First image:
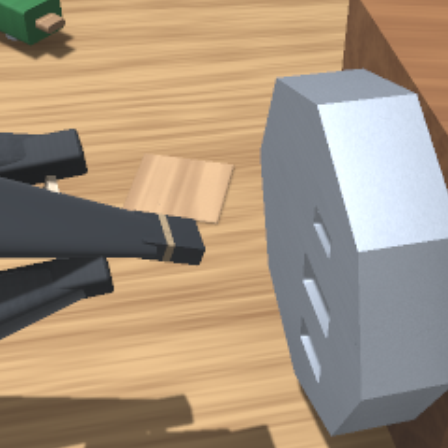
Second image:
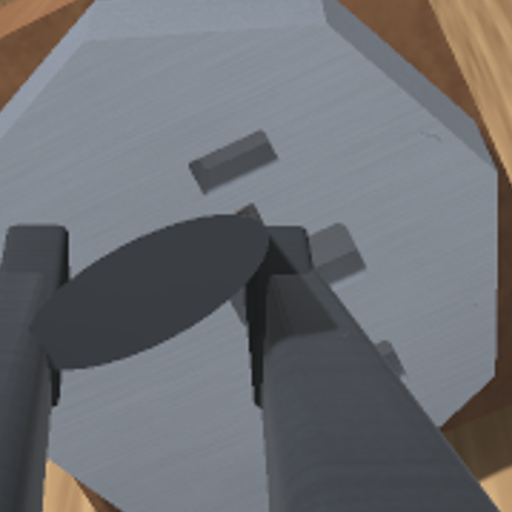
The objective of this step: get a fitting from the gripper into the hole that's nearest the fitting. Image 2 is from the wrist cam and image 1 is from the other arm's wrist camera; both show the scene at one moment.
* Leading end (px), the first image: [197, 242]
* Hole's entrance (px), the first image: [322, 231]
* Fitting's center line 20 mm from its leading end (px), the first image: [101, 229]
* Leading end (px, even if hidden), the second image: [224, 236]
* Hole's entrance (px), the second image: [233, 163]
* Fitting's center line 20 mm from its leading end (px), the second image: [196, 257]
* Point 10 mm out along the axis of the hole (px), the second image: [234, 191]
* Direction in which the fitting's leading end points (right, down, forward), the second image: [0.22, -0.15, 0.96]
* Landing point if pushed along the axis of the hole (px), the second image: [224, 155]
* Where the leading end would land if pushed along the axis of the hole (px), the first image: [321, 223]

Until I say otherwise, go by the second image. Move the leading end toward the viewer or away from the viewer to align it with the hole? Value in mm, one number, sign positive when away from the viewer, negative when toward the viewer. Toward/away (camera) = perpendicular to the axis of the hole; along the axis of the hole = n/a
1.1

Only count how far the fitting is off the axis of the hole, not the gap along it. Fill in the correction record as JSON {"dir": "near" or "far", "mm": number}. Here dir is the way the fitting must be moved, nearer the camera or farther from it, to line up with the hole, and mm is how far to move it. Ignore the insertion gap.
{"dir": "far", "mm": 1.1}

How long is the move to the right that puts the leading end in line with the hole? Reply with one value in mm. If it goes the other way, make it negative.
1.3

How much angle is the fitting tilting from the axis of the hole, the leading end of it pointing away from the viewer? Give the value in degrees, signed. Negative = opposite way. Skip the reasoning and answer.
18

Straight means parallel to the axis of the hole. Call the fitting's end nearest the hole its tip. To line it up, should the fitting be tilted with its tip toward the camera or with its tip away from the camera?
Tilt it 18° with its tip toward the camera.

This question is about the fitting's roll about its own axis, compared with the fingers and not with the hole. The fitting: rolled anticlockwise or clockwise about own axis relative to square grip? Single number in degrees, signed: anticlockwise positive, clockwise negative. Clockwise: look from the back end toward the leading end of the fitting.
29

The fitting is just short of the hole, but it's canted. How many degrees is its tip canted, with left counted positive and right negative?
-9°

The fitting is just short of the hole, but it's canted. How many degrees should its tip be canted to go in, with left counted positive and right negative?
+9°

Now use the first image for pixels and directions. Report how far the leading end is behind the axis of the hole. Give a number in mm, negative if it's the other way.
-0.6
